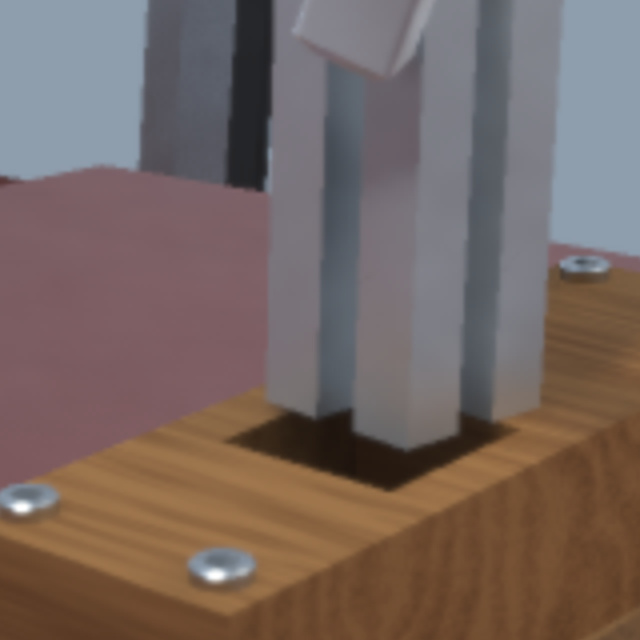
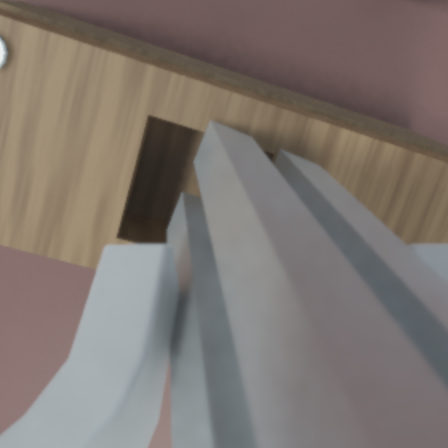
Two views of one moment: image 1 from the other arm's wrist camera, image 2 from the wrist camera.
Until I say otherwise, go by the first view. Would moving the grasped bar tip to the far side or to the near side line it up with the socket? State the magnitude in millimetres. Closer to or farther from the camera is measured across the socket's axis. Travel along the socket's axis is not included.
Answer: Near side, 7.6 mm
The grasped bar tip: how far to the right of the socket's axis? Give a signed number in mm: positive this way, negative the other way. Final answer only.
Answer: 3.1
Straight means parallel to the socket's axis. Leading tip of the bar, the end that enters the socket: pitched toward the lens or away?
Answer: Toward the lens
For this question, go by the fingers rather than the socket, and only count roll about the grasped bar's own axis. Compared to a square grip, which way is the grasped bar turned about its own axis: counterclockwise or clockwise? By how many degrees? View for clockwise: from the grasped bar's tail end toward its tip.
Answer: Clockwise, 23.8°
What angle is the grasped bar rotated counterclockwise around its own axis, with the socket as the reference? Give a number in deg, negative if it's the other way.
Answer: -5.3
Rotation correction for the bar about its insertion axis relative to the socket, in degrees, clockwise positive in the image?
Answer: -5.3
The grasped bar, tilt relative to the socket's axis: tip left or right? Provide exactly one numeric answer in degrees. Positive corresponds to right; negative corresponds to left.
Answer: -1.7
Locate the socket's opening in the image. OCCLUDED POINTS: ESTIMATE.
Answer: [371, 435]
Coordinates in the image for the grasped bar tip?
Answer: [402, 403]
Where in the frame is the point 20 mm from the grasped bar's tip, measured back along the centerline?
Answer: [409, 216]
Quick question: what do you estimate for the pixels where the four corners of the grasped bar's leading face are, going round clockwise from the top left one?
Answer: [265, 400], [398, 362], [539, 407], [407, 450]
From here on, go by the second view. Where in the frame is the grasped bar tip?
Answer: [243, 197]
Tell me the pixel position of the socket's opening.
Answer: [194, 196]
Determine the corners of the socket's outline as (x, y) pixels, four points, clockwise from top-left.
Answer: [148, 114], [274, 154], [237, 270], [116, 237]
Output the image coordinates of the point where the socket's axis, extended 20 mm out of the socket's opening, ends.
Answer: [195, 226]
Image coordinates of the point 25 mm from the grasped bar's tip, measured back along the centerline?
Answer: [263, 240]
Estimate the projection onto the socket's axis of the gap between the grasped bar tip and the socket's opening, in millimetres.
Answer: 0.6 mm
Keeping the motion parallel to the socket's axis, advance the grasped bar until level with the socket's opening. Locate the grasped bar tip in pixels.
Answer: [243, 197]
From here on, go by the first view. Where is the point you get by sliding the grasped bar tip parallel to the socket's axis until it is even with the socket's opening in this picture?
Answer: [402, 409]
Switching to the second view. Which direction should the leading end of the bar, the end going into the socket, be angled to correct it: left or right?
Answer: right
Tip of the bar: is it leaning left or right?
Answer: Left.
